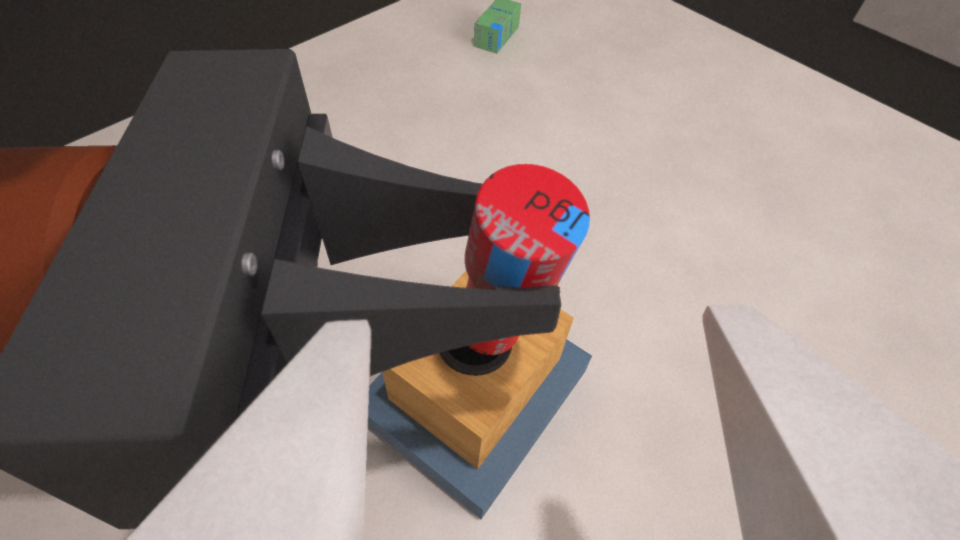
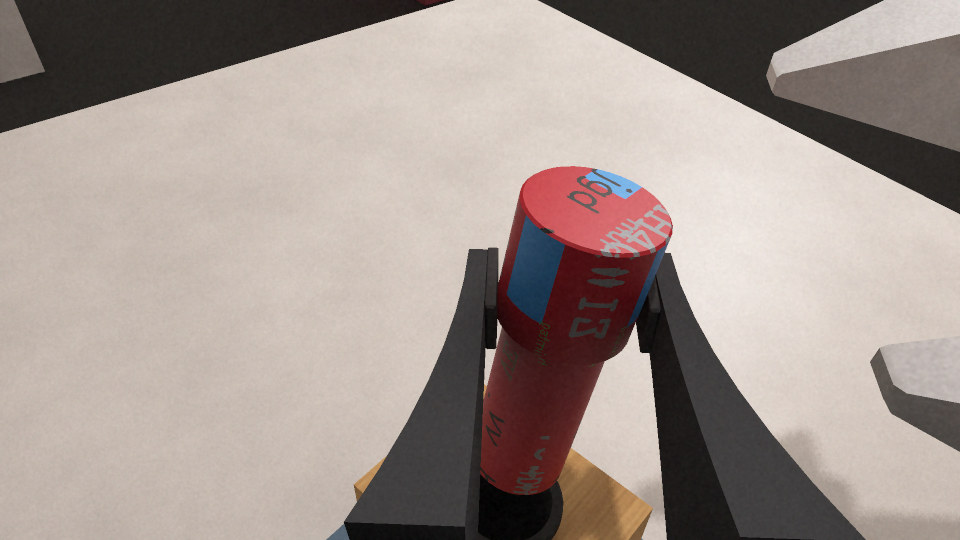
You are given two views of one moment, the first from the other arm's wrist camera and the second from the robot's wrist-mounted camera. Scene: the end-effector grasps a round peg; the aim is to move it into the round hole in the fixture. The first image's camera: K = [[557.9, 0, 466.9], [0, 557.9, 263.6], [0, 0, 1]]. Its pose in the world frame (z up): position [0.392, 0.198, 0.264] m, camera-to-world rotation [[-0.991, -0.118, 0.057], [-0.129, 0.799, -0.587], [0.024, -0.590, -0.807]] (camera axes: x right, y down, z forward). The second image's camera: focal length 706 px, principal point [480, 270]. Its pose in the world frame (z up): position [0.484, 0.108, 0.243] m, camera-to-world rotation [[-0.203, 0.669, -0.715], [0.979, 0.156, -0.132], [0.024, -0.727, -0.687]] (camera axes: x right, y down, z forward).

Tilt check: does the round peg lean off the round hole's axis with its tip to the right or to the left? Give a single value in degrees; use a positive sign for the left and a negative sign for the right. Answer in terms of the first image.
5.7

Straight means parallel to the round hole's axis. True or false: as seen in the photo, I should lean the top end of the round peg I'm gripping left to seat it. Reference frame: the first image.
True

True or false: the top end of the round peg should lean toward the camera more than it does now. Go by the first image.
False

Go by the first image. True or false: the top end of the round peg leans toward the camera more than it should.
True

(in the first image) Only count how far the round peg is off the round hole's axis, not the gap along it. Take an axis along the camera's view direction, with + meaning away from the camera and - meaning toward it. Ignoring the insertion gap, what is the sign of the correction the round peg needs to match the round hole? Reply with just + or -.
+

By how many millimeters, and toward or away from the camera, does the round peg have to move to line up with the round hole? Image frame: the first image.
1.3 mm away from the camera.

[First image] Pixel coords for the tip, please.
[489, 324]

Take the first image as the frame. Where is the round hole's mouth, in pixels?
[474, 337]

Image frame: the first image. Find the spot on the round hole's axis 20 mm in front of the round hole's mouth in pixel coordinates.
[476, 308]

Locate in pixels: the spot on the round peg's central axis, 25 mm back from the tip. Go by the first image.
[501, 293]

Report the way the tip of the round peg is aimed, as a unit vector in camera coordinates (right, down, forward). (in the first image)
[-0.11, 0.47, 0.87]

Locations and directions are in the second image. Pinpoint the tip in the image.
[517, 454]

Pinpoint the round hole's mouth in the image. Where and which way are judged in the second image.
[506, 498]

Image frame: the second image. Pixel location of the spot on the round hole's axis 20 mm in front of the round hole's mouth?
[510, 453]

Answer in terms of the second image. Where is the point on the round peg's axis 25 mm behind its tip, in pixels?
[540, 383]

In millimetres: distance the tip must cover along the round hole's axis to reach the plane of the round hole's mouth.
12.5 mm

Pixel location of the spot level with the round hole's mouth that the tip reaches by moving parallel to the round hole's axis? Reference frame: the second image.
[514, 482]

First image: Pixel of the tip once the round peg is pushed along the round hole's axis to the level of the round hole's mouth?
[487, 341]
